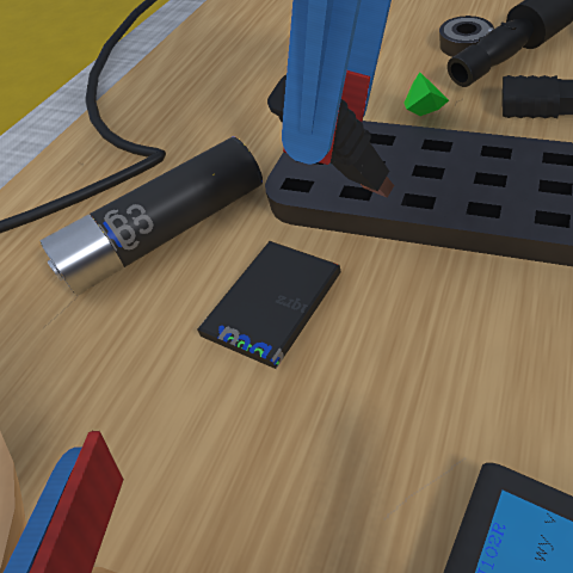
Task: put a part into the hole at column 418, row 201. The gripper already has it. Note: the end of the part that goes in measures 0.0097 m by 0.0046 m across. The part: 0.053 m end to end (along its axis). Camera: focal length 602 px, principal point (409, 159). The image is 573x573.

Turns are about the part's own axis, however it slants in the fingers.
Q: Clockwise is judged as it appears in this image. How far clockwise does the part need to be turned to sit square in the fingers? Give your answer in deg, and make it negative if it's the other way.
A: -31
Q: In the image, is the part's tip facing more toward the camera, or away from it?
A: away
